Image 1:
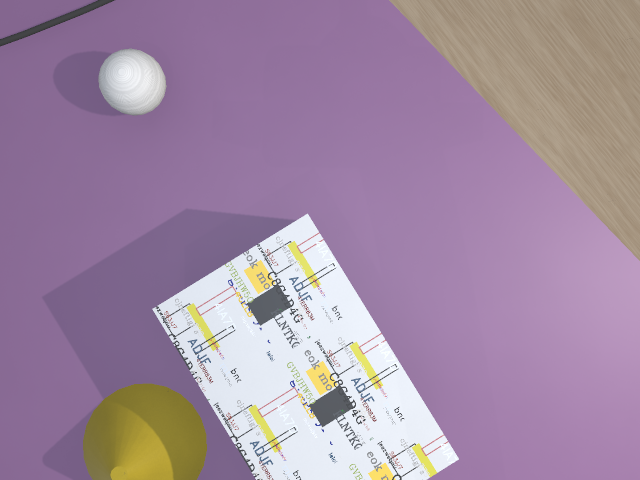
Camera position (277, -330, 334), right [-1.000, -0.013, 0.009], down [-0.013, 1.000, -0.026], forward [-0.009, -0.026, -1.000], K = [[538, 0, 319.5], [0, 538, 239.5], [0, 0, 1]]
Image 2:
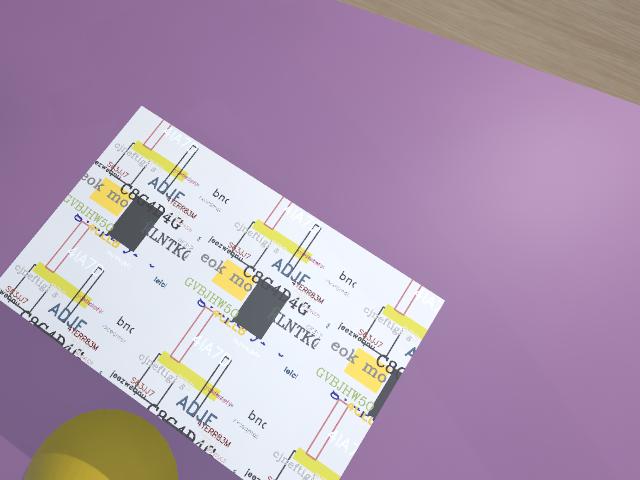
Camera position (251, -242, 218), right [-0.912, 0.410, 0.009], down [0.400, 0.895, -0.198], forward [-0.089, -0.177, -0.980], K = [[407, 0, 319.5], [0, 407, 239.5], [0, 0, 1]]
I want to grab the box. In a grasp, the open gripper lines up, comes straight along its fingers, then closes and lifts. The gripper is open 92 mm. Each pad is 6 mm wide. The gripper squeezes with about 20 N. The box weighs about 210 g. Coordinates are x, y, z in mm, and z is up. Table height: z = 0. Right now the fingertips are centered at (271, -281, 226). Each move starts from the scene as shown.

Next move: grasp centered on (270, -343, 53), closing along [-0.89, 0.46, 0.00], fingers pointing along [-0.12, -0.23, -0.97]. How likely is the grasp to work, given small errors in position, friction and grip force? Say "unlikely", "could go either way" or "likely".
unlikely

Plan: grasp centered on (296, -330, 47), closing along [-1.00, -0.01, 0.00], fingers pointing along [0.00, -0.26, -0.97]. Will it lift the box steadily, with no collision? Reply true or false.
false
